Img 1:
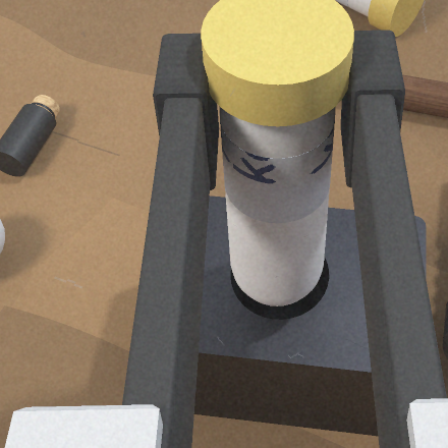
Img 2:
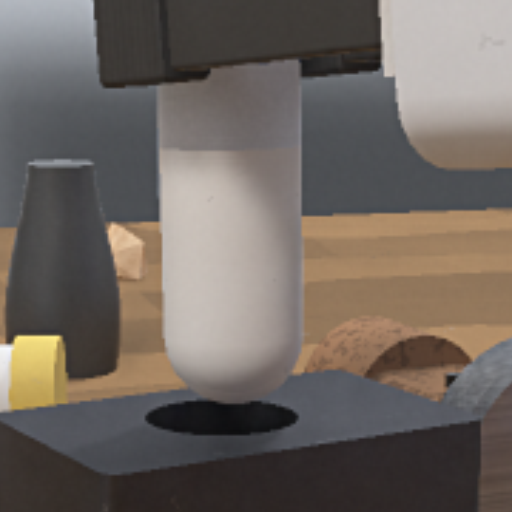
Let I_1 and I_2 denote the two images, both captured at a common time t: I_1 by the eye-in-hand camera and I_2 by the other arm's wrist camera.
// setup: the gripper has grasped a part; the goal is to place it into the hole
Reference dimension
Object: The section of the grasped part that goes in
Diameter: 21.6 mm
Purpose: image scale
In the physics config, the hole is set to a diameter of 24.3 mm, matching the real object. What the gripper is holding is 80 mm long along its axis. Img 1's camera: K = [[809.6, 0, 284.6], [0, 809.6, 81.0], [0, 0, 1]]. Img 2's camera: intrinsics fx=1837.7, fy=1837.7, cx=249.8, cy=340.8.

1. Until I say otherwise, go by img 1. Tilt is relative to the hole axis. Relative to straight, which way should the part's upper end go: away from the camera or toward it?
Its upper end should go toward the camera.
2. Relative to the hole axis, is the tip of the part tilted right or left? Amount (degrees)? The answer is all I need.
1° left
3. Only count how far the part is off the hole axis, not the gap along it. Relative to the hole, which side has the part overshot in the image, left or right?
Left
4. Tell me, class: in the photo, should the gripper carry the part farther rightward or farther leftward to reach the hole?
It should carry it farther rightward.
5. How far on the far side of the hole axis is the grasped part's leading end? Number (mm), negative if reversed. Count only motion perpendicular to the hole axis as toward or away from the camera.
-4.2
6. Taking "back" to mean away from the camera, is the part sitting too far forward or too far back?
too far forward
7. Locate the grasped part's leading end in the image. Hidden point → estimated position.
(277, 282)
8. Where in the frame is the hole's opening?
(279, 273)
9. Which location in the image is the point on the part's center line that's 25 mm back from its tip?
(277, 221)
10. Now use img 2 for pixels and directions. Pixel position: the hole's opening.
(221, 416)
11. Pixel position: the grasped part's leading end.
(234, 401)
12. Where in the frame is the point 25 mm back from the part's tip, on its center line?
(231, 241)
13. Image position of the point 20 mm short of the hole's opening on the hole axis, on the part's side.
(221, 292)
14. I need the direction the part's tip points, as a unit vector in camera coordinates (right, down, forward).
[0.02, 0.99, 0.16]
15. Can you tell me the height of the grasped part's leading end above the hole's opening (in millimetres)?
3.3
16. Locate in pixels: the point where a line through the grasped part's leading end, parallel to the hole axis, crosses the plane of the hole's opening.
(234, 422)
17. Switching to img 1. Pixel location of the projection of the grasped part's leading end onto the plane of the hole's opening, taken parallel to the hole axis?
(277, 288)
